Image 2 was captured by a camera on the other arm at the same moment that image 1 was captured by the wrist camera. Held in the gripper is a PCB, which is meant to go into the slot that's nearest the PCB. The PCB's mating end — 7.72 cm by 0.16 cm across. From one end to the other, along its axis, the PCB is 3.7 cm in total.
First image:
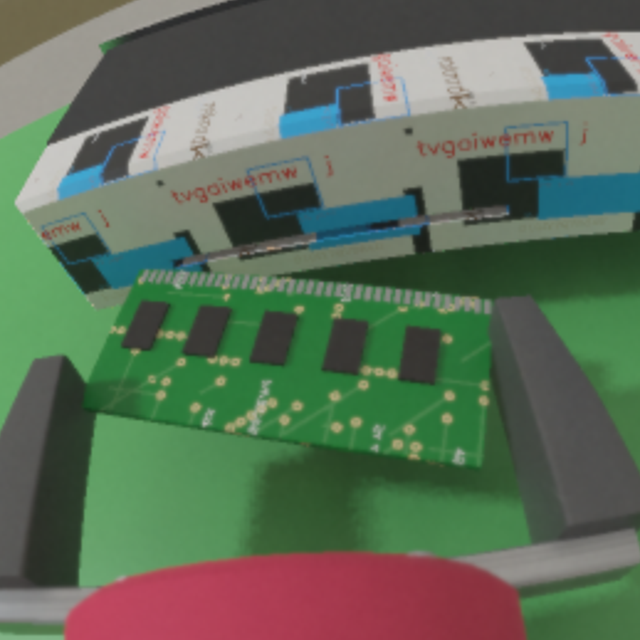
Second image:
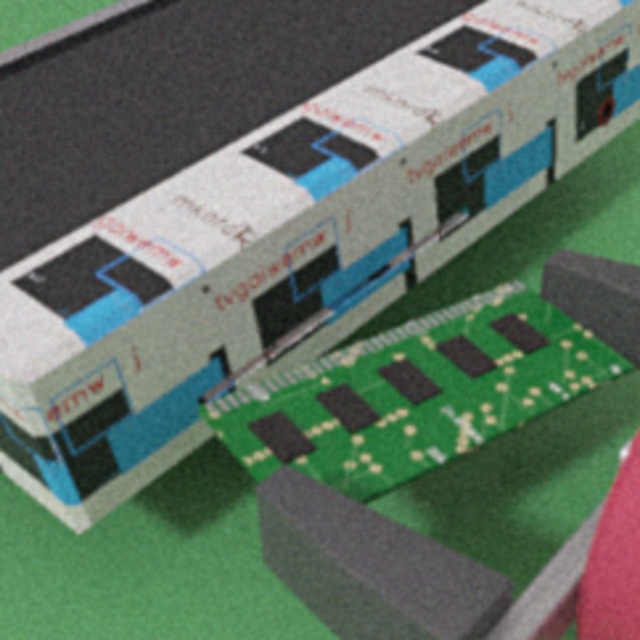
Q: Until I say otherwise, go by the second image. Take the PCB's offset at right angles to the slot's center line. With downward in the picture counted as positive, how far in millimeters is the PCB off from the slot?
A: +4.7 mm
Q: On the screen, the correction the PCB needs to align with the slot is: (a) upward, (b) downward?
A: (a) upward
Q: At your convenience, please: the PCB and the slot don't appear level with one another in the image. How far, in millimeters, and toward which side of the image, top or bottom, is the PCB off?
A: Toward the bottom, 4.7 mm
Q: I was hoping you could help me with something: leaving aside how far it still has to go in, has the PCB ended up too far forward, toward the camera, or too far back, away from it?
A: forward
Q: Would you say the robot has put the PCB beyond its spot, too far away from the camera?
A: No
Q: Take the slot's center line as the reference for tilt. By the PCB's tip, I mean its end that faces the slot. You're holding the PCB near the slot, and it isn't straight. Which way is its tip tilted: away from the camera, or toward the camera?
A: away
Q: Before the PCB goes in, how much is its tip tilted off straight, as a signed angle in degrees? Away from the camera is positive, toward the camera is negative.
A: +6°
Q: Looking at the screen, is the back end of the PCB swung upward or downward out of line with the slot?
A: downward
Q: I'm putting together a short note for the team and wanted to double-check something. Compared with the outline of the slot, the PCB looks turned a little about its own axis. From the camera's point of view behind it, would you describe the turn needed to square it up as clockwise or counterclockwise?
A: Counterclockwise
